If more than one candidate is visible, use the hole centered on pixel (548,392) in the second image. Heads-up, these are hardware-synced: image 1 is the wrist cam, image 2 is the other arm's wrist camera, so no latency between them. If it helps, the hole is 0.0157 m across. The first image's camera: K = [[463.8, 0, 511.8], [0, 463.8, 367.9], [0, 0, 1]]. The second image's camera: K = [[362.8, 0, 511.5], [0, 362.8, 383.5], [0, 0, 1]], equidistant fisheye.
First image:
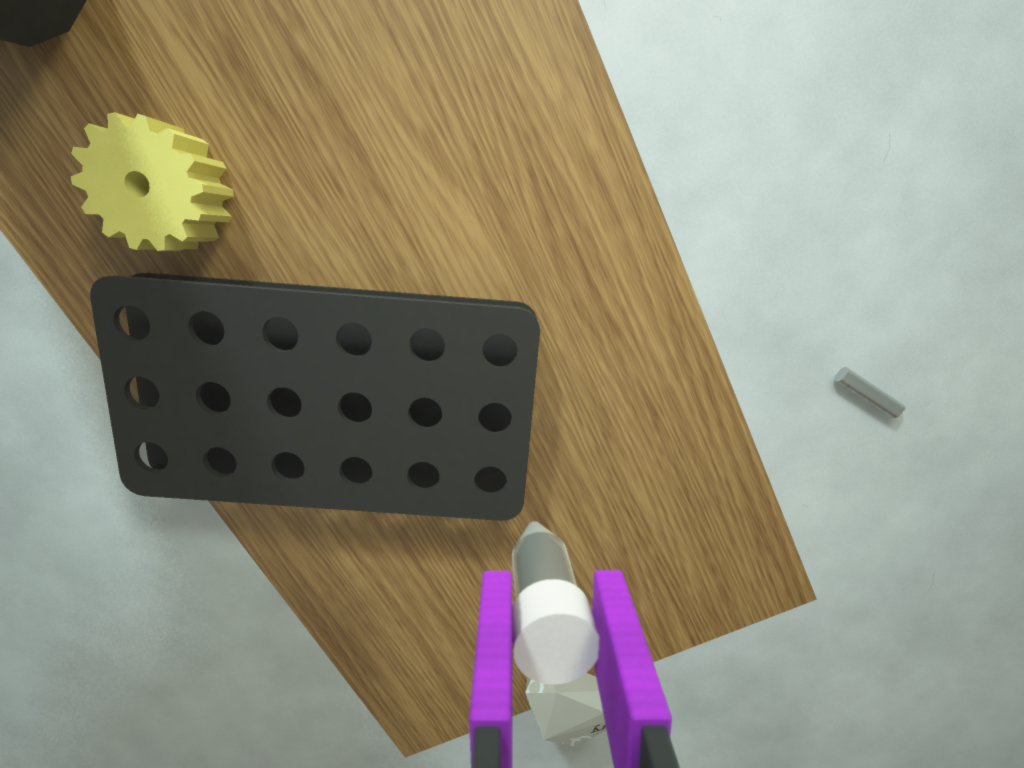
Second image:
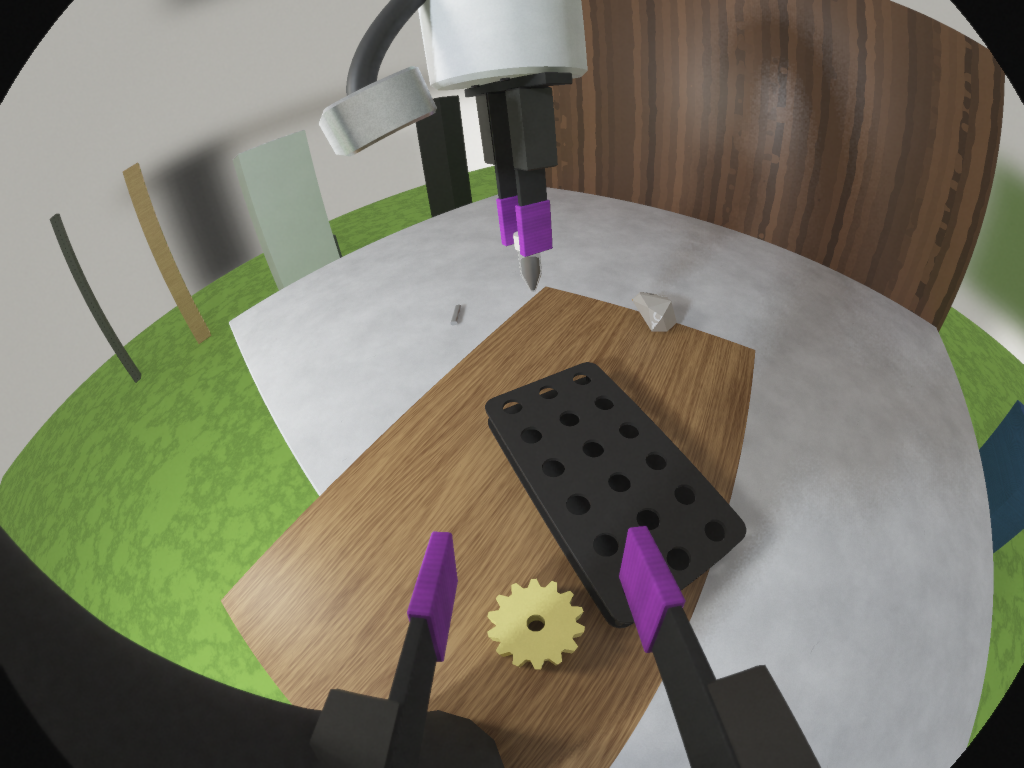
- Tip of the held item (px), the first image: (534, 526)
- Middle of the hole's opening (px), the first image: (494, 418)
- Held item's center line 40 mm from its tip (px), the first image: (556, 644)
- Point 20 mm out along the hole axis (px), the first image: (493, 436)
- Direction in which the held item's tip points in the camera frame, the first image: [-0.06, -0.25, 0.96]
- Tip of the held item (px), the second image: (533, 290)
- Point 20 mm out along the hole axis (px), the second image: (548, 373)
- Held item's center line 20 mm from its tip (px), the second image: (530, 263)
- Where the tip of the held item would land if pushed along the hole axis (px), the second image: (537, 382)
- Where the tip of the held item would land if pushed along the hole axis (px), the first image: (525, 415)
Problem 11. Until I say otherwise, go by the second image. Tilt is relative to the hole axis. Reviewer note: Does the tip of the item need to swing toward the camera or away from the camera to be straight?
The tip needs to swing 3° away from the camera.
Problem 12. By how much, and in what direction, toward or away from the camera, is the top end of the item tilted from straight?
3° away from the camera
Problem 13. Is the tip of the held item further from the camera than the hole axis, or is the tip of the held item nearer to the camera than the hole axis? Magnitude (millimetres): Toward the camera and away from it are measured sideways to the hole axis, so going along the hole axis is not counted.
Further, 11 mm
